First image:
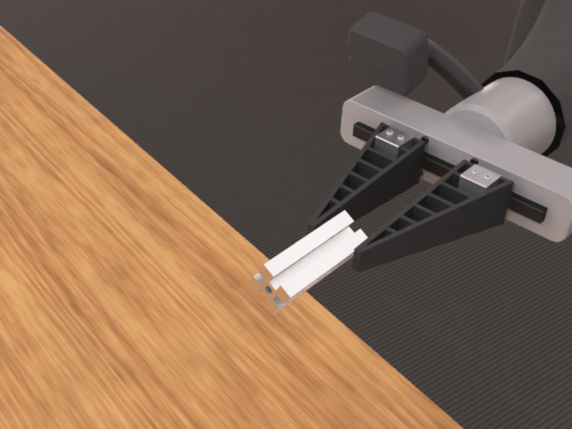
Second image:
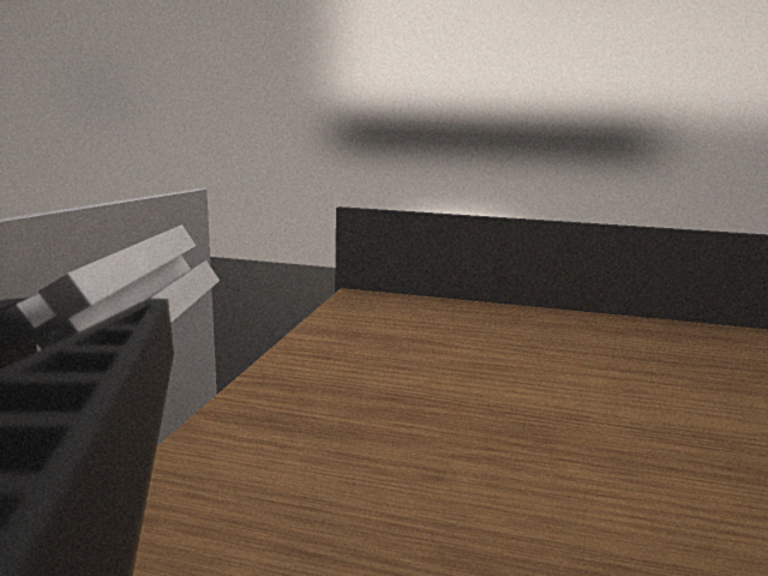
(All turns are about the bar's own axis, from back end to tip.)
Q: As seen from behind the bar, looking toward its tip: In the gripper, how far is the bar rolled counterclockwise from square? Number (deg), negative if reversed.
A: 30
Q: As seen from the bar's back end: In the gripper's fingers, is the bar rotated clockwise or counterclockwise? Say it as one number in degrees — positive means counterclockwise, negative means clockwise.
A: 30
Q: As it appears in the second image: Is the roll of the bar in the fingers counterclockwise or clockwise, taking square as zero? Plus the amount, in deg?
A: counterclockwise, 30 degrees
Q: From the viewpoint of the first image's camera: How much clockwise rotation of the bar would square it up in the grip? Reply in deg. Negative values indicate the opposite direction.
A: -30
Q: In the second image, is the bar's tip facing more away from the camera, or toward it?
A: away
